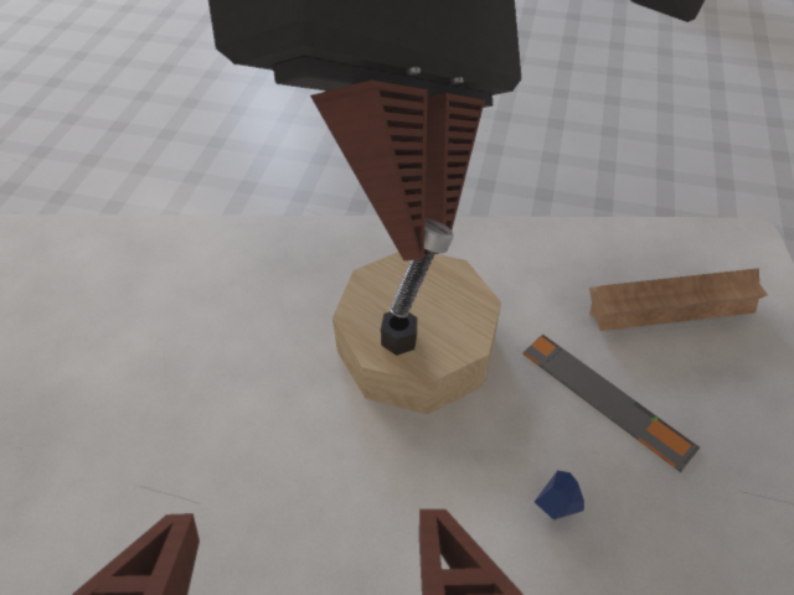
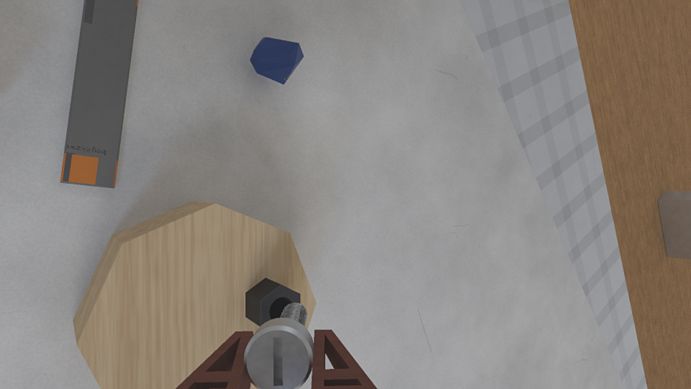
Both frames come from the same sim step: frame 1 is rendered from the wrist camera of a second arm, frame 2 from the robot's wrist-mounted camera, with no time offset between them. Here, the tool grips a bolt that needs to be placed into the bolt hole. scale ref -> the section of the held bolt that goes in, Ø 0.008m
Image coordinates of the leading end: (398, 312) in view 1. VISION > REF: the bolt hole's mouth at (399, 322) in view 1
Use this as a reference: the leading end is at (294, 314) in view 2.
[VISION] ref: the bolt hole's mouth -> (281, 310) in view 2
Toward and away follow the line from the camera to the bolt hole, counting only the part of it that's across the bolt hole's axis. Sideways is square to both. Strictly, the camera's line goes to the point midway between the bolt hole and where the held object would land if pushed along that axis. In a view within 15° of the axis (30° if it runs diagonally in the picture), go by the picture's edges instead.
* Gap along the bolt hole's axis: 8.0 mm
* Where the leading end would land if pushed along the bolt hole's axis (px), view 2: (283, 308)
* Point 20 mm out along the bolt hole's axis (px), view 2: (312, 326)
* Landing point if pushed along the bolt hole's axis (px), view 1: (398, 324)
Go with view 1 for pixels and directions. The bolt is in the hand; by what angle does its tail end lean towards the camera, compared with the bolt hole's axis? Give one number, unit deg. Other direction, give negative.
-25
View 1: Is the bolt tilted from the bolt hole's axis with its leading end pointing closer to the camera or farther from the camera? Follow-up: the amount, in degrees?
Closer, 25 degrees
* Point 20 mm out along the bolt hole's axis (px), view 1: (398, 292)
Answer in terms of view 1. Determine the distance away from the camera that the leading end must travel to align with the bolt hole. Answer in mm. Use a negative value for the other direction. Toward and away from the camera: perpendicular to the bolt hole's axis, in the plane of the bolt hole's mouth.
0.7
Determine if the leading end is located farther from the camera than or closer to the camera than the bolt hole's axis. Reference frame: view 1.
Closer
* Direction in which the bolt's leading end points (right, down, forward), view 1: [-0.37, 0.83, 0.41]
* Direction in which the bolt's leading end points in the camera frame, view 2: [-0.03, 0.03, 1.00]
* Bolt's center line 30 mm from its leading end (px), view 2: (283, 346)
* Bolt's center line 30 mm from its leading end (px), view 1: (426, 248)
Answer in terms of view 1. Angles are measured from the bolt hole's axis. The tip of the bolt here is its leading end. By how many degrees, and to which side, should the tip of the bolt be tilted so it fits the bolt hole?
22° to the right
